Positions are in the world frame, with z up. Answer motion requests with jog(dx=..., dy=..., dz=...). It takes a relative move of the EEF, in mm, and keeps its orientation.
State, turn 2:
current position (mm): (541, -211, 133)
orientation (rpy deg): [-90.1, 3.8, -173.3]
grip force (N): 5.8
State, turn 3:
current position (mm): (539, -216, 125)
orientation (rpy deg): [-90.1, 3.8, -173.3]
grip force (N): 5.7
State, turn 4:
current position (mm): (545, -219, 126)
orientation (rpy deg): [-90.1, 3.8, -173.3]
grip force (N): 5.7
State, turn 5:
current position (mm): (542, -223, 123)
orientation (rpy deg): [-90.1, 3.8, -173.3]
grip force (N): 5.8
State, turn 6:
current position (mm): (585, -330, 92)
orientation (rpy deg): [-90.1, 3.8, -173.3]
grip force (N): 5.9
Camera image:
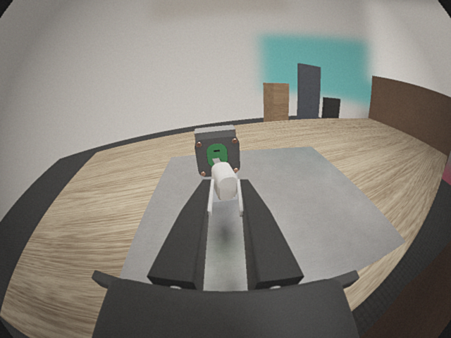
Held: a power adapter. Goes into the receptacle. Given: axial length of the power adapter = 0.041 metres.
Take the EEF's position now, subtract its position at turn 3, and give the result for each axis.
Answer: (46, -114, -33)

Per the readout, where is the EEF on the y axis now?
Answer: -330 mm
